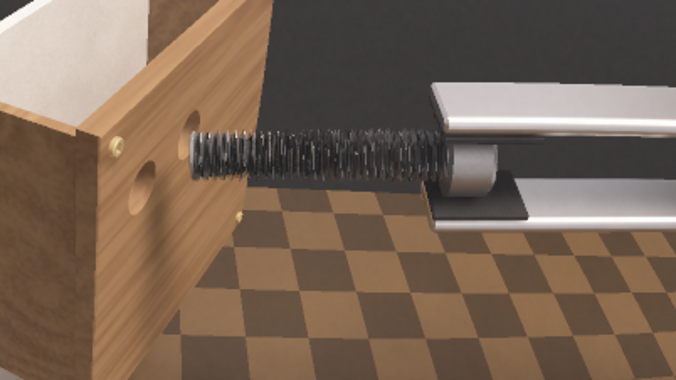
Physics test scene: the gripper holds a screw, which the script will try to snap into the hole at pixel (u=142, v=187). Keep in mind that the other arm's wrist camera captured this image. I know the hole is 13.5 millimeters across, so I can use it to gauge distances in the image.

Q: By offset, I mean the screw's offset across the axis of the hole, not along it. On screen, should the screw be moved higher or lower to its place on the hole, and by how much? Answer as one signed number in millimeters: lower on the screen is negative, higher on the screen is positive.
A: -11 mm
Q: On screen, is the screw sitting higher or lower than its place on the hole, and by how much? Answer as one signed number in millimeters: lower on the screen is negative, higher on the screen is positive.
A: +11 mm
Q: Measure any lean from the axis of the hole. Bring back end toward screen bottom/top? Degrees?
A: Toward screen bottom, 20°
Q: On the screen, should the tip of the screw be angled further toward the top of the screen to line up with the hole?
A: Yes
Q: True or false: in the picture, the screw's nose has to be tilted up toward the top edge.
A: True
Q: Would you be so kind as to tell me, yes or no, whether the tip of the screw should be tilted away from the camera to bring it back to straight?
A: Yes
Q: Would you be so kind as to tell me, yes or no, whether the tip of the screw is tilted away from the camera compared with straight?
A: No
